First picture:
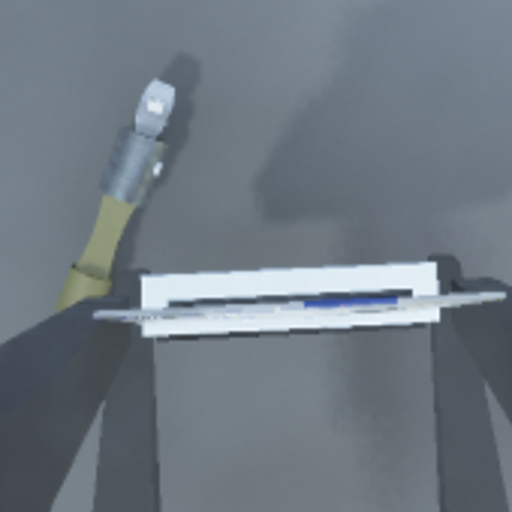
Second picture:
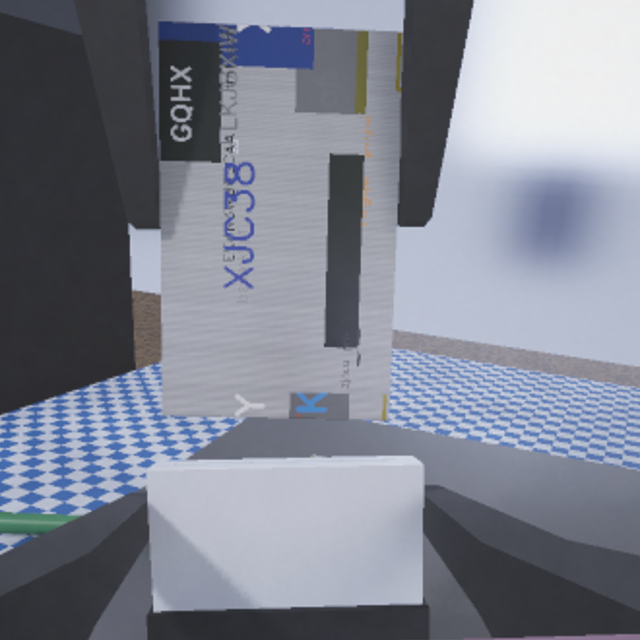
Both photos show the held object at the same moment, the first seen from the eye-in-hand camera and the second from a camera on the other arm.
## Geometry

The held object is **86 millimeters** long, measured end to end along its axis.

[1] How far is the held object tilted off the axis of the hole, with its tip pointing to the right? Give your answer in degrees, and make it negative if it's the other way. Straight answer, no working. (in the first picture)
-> -2.3
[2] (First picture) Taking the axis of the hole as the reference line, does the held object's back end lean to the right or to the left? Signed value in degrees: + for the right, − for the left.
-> 2.3
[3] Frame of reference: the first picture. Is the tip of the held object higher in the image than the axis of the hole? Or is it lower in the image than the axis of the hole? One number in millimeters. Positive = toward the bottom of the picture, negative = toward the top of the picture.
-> 4.3
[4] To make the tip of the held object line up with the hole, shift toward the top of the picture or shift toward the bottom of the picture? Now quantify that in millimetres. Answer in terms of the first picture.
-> Up, 4.3 mm
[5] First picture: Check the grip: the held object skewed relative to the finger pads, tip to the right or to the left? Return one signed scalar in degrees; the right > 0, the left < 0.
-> -2.3
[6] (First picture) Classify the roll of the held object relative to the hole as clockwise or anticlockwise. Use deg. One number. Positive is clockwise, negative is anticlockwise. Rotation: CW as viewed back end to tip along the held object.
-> 0.0
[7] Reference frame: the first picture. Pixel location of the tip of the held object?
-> (282, 316)
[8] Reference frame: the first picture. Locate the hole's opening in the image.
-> (290, 298)
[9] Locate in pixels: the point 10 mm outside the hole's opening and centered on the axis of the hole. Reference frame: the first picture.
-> (290, 296)
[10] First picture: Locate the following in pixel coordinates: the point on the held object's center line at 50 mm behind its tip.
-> (291, 311)
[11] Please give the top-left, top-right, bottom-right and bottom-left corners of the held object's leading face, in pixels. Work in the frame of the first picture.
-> (160, 320), (401, 308), (401, 312), (160, 324)
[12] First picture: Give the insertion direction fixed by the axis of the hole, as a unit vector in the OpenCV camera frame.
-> [-0.04, 0.06, 1.00]
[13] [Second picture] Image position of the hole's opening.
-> (285, 461)
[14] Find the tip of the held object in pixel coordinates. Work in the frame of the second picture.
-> (276, 418)
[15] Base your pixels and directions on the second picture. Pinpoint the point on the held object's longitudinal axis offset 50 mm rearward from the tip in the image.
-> (280, 199)
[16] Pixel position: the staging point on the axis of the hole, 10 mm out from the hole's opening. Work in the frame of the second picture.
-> (284, 421)
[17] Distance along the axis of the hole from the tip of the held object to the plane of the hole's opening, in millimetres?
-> 11.2 mm
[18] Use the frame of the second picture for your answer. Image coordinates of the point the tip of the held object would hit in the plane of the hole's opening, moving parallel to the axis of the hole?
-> (277, 464)
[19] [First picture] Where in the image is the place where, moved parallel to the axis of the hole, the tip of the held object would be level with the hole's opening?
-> (282, 317)
